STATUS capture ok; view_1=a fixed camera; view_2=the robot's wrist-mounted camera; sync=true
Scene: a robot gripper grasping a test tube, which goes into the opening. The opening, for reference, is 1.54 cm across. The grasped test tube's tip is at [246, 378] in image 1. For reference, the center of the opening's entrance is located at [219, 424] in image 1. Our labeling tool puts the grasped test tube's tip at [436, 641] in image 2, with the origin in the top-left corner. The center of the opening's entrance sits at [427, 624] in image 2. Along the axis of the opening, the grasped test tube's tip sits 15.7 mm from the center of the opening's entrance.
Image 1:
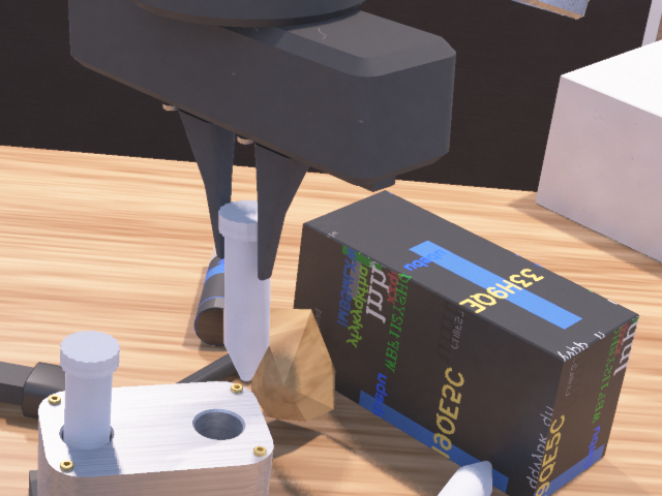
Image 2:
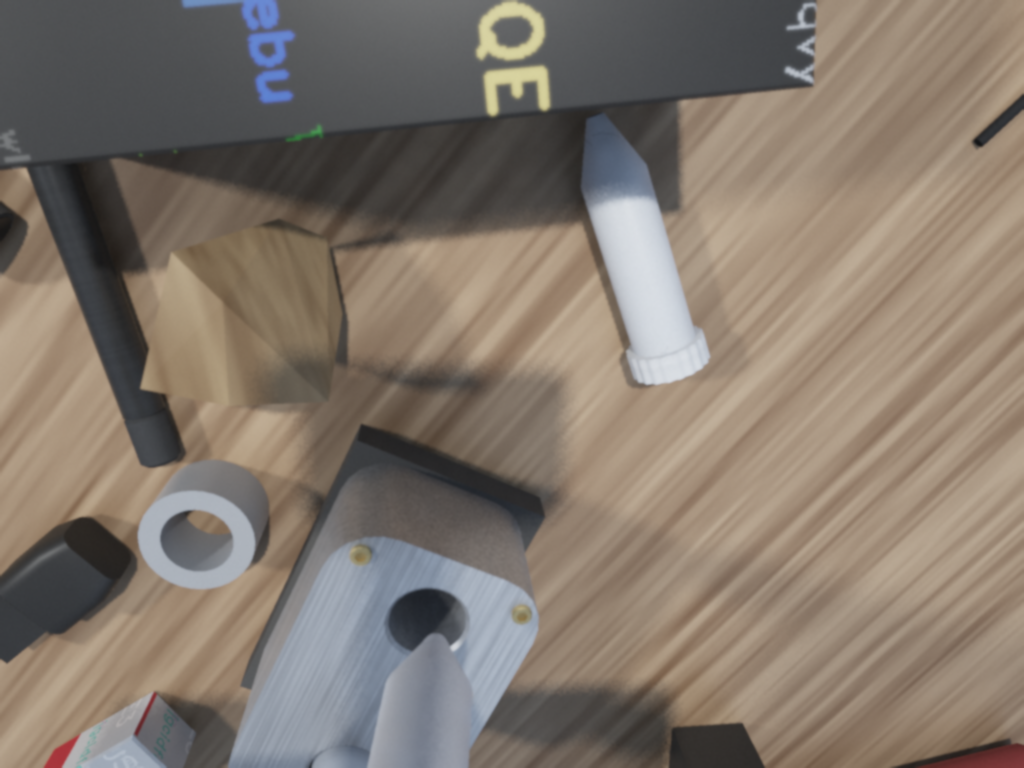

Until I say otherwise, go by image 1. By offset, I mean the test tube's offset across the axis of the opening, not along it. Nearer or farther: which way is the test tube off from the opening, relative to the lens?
Farther

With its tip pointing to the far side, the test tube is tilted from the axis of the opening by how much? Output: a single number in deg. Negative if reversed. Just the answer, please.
-4

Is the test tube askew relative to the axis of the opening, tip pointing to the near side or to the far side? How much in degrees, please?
4° to the near side

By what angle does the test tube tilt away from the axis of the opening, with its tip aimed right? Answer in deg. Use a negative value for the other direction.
4

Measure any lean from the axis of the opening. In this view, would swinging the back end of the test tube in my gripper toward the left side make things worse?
Yes
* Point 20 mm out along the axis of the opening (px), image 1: [223, 371]
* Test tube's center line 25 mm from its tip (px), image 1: [247, 307]
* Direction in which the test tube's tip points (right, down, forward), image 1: [-0.03, 0.90, 0.42]
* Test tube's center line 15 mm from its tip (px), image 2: [427, 705]
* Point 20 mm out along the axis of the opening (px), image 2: [426, 696]
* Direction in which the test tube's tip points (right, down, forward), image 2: [0.00, -0.35, 0.94]
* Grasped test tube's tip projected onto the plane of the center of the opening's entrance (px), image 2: [435, 589]
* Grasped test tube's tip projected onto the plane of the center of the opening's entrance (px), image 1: [242, 419]

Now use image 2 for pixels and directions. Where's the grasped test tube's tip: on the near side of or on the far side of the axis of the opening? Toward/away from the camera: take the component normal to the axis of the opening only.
Near side

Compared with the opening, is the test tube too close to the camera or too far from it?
Too close
